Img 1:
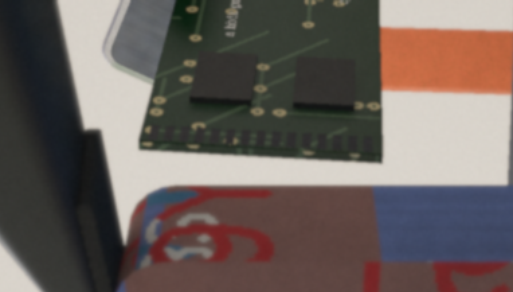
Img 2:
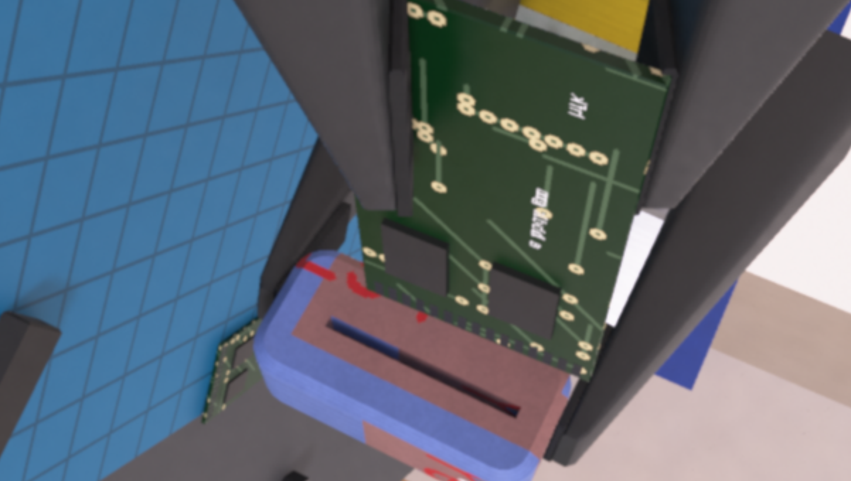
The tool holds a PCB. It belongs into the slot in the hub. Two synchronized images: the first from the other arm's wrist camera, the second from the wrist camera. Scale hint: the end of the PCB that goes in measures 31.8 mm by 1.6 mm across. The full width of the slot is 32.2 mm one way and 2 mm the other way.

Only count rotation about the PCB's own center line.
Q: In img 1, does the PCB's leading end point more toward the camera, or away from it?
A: toward
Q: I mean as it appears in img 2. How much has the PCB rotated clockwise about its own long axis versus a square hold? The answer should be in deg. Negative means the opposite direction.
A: 25
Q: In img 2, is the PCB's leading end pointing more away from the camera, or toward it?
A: away
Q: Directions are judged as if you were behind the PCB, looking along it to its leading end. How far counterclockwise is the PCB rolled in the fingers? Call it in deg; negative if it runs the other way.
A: -25
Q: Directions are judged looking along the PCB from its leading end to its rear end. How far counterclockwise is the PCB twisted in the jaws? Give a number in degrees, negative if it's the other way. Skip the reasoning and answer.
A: 25
